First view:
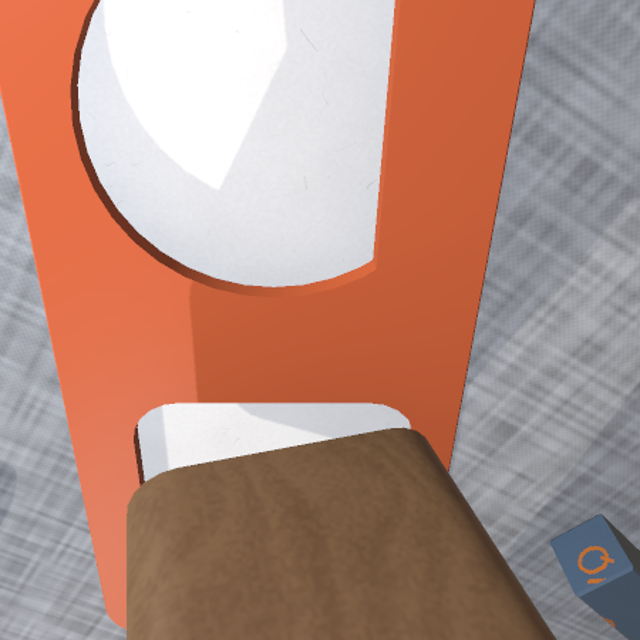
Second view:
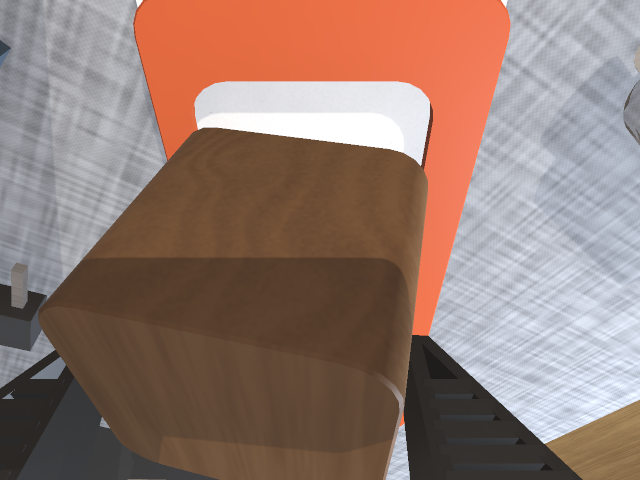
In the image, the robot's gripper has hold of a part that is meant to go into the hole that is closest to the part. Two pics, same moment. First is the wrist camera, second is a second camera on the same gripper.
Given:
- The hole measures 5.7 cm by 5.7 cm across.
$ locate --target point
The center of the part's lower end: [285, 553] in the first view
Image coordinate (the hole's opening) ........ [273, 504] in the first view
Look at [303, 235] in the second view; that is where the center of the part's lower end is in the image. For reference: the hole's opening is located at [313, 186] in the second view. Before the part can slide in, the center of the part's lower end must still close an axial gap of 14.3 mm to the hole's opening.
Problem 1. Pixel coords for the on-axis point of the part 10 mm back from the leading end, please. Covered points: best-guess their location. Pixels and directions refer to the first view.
[300, 605]
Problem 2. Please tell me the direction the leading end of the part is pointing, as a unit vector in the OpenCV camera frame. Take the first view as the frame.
[-0.23, -0.40, 0.88]
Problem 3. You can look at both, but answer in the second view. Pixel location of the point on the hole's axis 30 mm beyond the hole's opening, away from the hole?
[311, 267]
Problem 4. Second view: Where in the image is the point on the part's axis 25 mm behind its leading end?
[272, 313]
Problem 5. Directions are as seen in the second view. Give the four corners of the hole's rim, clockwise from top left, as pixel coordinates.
[183, 81], [440, 81], [407, 262], [221, 262]
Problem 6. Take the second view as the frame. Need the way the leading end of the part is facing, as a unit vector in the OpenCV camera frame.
[0.23, -0.66, 0.71]
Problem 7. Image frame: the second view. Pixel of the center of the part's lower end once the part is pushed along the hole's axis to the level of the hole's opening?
[304, 199]
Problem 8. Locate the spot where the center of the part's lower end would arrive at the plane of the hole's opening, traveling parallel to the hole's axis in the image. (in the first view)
[284, 490]
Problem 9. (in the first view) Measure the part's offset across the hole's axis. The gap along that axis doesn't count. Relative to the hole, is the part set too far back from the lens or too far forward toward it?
Too far forward toward the lens, 4 mm.
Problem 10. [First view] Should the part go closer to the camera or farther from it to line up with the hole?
Farther
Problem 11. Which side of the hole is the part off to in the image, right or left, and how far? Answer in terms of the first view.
Right, 2 mm
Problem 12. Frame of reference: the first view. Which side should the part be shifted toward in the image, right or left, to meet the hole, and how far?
Left, 2 mm
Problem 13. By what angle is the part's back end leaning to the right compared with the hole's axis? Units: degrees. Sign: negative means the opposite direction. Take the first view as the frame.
13
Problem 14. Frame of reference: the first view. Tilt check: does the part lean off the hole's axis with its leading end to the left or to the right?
left
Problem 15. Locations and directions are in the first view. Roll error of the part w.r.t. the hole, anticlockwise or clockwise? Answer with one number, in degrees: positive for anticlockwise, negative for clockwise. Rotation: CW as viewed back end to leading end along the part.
0
